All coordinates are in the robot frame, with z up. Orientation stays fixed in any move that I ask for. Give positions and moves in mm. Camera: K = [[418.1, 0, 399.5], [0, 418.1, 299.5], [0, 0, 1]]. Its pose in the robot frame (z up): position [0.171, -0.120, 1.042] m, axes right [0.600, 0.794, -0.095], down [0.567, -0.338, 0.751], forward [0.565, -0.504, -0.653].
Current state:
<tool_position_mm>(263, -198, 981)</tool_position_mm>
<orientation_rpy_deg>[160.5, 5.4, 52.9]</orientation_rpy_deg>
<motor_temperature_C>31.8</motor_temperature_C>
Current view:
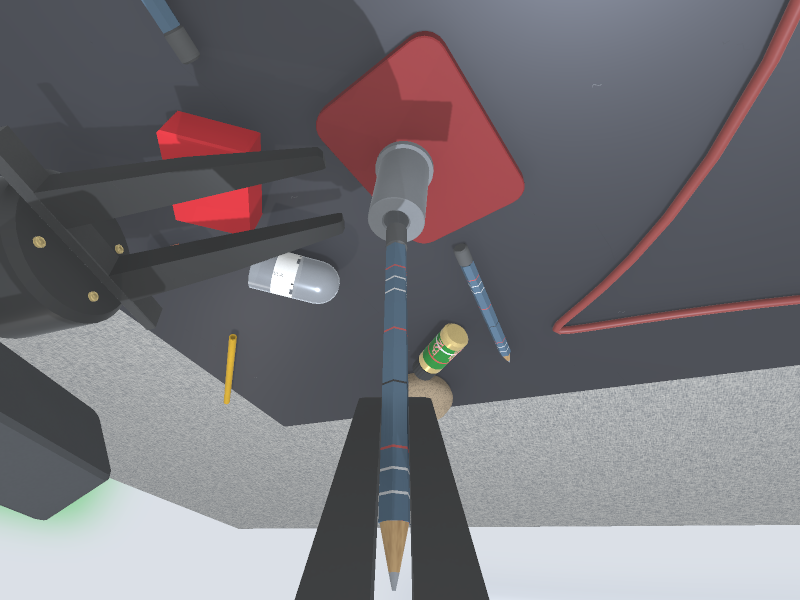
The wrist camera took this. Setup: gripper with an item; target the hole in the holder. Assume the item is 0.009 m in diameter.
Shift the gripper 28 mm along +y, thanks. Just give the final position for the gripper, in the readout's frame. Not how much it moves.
(263, -170, 981)

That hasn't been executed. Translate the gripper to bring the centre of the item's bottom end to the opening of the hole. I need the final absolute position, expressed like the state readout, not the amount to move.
(262, -198, 977)
